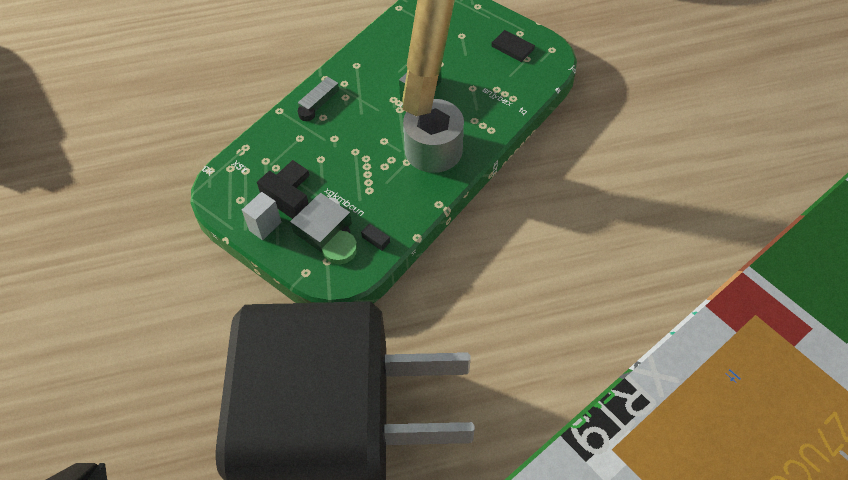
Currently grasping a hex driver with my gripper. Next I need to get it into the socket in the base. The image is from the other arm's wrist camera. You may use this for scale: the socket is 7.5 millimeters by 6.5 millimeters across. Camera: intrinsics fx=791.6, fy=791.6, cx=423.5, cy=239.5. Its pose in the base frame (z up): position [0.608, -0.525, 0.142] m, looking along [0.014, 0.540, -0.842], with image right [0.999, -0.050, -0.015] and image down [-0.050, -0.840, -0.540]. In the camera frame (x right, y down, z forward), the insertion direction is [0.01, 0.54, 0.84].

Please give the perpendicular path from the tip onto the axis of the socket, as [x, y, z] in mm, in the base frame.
[3.5, -3.1, 0.0]
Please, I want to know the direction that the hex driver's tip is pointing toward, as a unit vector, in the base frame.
[-0.18, -0.21, -0.96]
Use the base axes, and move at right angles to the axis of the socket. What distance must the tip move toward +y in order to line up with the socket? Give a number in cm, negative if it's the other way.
-0.31
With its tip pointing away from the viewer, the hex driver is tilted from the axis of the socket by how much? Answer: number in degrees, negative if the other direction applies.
-13
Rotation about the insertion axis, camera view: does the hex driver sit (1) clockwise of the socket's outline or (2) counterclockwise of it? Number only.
2
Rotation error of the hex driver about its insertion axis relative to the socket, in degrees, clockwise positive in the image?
-9
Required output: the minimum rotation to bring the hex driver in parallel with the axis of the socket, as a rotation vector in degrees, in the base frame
[12, -11, 0]
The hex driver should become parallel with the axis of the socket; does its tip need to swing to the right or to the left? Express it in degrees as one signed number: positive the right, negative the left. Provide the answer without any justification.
+10
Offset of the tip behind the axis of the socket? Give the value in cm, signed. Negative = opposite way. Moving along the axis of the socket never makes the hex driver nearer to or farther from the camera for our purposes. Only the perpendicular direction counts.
+0.30
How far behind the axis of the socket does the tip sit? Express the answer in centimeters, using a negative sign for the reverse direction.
+0.30
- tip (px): (416, 108)
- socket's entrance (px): (433, 121)
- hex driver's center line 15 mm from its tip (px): (427, 45)
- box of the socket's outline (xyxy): [417, 108, 449, 134]
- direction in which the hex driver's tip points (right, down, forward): [-0.16, 0.71, 0.69]
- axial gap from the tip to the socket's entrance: 0.09 cm
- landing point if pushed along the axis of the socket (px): (416, 111)
